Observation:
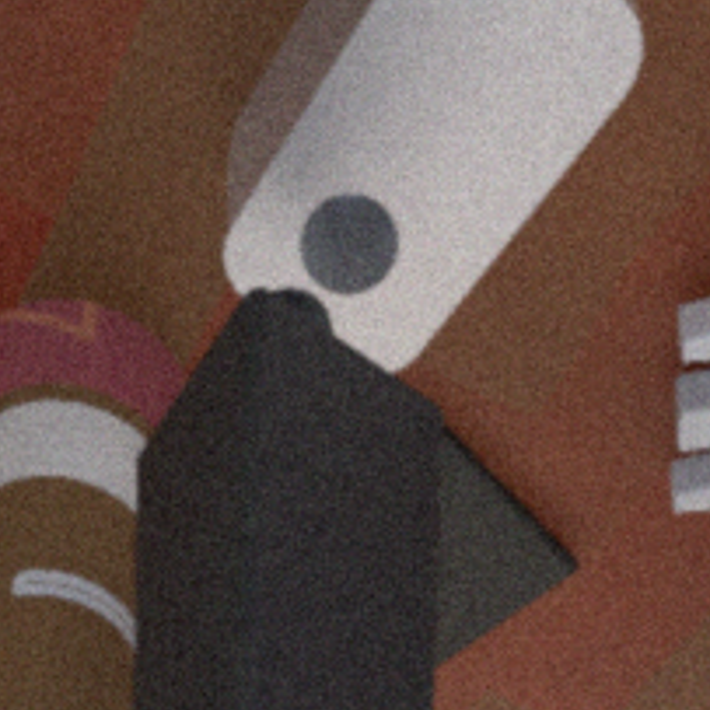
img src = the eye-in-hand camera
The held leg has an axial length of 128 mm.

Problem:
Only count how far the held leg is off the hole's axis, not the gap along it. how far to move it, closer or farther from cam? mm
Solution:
closer, 1.5 mm
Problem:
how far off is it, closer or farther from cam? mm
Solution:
farther, 1.5 mm
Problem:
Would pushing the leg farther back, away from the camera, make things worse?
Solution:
Yes
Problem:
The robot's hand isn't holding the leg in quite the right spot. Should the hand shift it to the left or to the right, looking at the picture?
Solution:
It should shift it to the right.
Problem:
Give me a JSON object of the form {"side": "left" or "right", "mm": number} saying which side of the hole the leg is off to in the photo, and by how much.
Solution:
{"side": "left", "mm": 6.7}
